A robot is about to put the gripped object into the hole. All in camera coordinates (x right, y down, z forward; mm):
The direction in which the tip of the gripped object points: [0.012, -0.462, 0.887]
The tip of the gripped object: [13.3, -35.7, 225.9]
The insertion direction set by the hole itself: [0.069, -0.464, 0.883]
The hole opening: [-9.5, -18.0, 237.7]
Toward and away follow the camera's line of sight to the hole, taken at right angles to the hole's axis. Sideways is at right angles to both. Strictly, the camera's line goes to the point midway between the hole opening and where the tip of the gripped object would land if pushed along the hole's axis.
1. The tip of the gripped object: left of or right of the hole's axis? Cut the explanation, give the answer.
Right
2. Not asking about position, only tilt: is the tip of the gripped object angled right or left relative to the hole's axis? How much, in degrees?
Left, 3°
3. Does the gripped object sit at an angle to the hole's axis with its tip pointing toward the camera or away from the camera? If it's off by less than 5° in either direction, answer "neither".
neither
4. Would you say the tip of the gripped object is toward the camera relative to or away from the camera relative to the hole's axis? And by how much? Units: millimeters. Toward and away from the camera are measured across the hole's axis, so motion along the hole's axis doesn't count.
Toward, 24.5 mm
